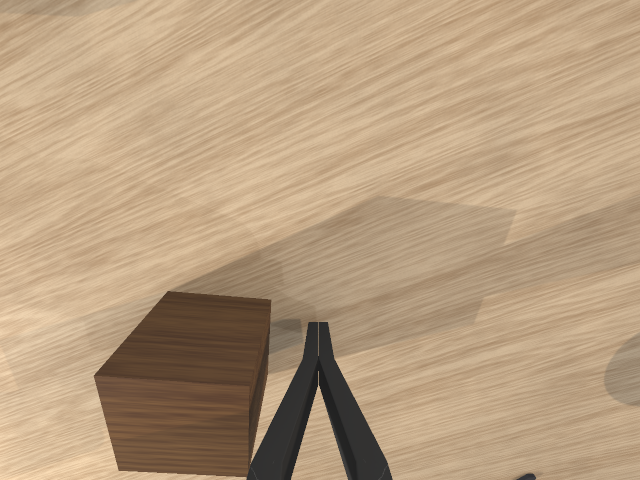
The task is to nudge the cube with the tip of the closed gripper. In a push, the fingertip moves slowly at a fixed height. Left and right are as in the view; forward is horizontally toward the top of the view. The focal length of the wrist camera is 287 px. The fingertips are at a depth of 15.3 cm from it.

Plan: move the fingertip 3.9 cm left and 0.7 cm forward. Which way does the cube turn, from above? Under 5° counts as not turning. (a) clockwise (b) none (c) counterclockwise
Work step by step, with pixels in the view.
The push goes from [318, 334] to [243, 323].
In the view, it goes mostly left.
The center of mass is at [203, 375]. Projected to the push's height, it's at [216, 347].
The push's line passes above the center of mass.
Pushing left, above the center of mass, turns it counterclockwise.
Answer: c

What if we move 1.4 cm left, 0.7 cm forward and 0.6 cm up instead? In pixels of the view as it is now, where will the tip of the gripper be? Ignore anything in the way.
[290, 332]

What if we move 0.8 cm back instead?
[318, 346]

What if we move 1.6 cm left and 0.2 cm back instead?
[287, 337]

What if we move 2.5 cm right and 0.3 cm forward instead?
[365, 329]
